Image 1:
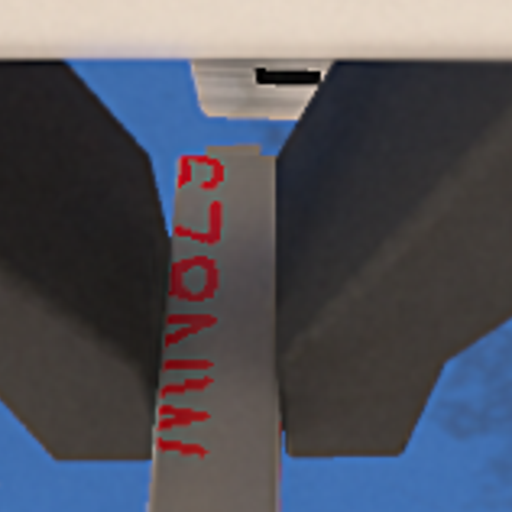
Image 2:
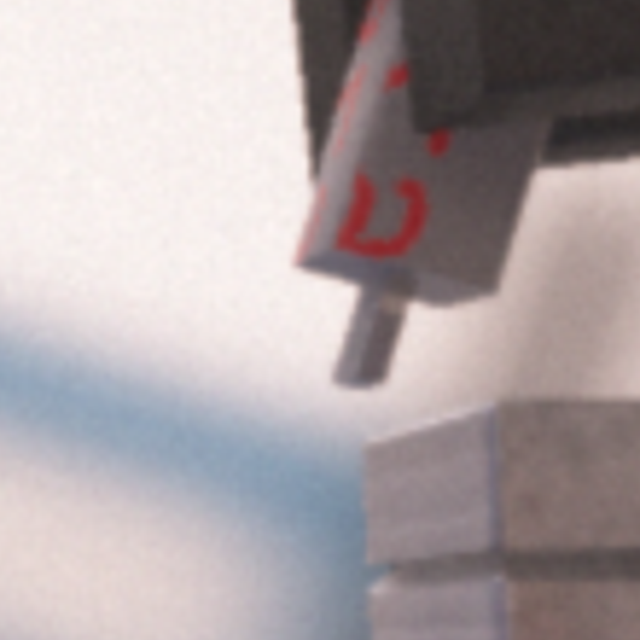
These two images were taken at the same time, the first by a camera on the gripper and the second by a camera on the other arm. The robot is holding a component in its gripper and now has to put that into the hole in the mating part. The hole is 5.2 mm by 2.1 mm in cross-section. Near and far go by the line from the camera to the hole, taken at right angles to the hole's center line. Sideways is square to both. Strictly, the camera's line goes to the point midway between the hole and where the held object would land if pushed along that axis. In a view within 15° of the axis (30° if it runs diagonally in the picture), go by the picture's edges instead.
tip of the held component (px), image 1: [233, 151]
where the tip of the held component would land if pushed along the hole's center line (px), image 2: [359, 433]
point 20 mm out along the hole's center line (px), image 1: [264, 299]
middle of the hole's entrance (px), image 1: [288, 77]
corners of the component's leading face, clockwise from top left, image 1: [205, 144], [261, 144], [262, 158], [206, 158]
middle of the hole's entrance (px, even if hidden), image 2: [549, 419]
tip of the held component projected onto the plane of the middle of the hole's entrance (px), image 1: [237, 126]
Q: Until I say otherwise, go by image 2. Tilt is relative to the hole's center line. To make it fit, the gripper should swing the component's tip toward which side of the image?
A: Right
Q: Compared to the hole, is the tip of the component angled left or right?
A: Left.
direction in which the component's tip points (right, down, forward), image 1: [-0.05, -0.73, 0.68]
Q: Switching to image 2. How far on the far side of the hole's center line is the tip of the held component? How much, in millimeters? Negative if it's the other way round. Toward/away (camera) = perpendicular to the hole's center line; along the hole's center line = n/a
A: 1.8
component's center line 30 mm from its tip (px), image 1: [221, 423]
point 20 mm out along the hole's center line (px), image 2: [523, 11]
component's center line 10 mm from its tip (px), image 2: [415, 195]
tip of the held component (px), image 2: [356, 385]
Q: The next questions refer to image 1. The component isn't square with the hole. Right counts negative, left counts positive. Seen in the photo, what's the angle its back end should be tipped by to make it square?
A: 3°
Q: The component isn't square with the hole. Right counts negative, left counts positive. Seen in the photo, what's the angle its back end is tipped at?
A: -3°
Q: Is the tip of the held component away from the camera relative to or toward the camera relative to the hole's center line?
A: away
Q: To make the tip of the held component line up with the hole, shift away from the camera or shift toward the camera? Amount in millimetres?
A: toward, 7.8 mm
